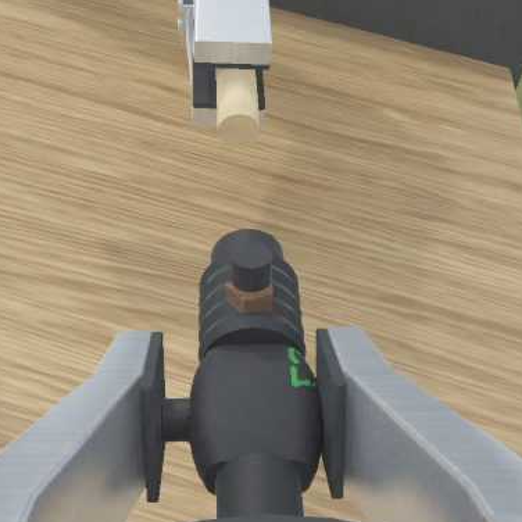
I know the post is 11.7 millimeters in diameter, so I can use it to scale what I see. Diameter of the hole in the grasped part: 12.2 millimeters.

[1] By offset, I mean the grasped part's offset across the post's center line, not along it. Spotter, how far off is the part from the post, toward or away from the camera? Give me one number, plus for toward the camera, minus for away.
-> +6.9 mm

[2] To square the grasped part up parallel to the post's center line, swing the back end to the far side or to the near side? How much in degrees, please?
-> far side, 6°
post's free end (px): [238, 131]
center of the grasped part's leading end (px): [247, 256]
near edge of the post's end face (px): [237, 114]
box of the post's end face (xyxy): [217, 114, 259, 148]
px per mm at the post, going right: 3.6
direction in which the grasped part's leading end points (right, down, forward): [-0.01, -0.68, 0.73]
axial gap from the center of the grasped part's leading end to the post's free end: 0.0545 m
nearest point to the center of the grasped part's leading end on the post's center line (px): [246, 277]
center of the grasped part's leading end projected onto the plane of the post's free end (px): [239, 110]
